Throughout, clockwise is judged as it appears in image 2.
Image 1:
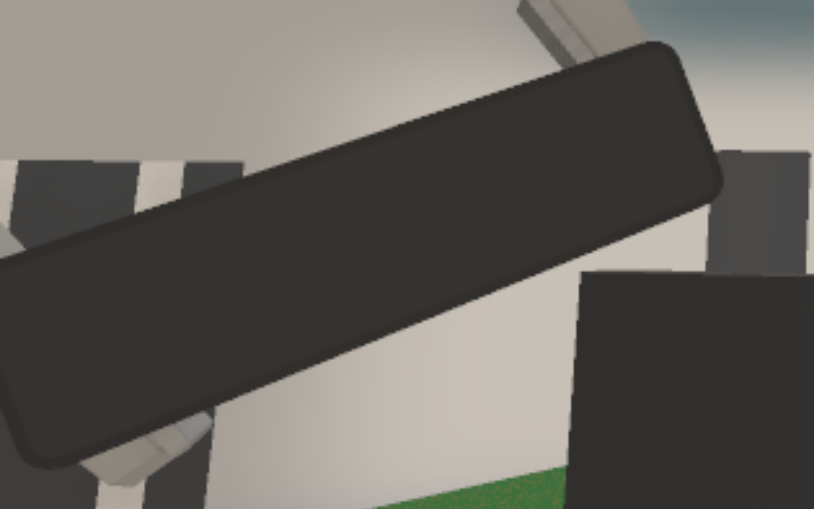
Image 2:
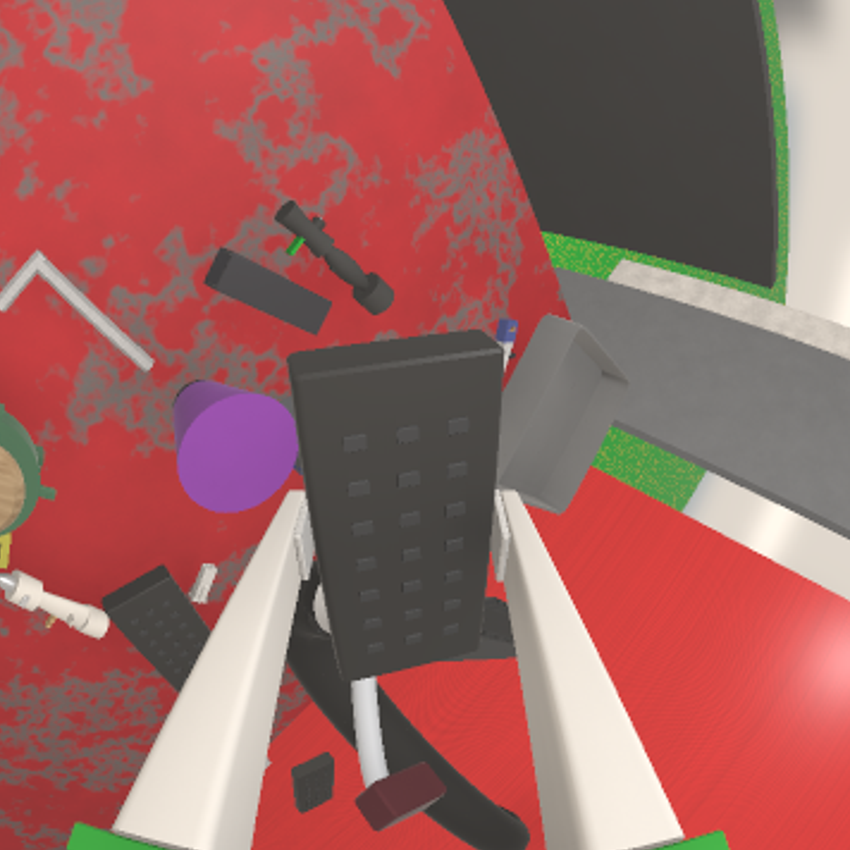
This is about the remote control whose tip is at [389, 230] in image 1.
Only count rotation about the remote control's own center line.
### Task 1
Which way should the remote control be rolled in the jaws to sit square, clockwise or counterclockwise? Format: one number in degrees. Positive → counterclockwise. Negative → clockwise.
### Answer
-17
